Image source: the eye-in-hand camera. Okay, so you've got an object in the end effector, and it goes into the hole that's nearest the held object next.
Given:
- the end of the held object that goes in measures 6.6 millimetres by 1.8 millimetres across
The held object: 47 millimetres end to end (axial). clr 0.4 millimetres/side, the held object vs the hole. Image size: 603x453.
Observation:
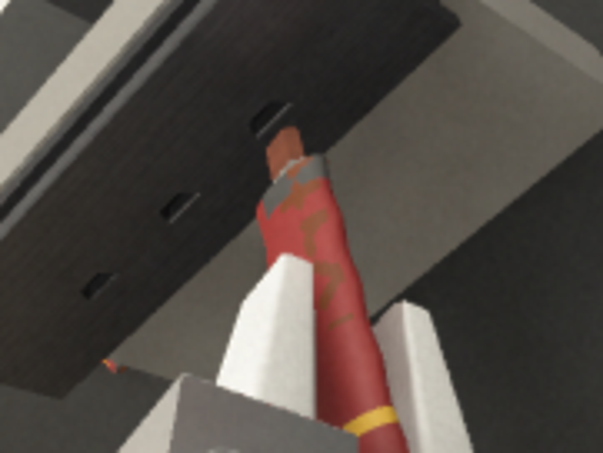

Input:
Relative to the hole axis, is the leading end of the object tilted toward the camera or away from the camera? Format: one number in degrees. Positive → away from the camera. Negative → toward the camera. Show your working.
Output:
If it were straight, the object would be seen about 46° from end-on
It's seen about 55° from end-on
Its rear end leans 55 - 46 = 9° away from the camera, so its leading end points toward the camera
=> -9
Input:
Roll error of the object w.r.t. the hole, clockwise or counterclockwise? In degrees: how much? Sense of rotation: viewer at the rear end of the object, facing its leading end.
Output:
counterclockwise, 10°
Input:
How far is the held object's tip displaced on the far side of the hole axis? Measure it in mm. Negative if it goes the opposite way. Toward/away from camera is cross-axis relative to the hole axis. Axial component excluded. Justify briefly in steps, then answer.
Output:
Leading end at [279, 140], hole at [266, 117]
Gap along the axis ≈ 8.3 mm
Pushed straight in, it lands at [273, 99]
Its miss has a component of 16.5 px toward the camera
Scale that way ≈ 4.88 px/mm
Offset = 16.5 / 4.88 = 3.4 mm
=> -3.4
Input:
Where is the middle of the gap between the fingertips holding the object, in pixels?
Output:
[336, 304]
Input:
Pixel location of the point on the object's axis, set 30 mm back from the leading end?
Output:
[330, 351]
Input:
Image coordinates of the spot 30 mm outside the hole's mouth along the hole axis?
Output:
[287, 292]
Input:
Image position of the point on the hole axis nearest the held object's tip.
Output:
[271, 158]
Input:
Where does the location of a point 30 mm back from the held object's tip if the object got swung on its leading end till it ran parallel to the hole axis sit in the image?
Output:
[306, 338]
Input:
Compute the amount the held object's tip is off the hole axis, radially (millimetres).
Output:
3.7 mm
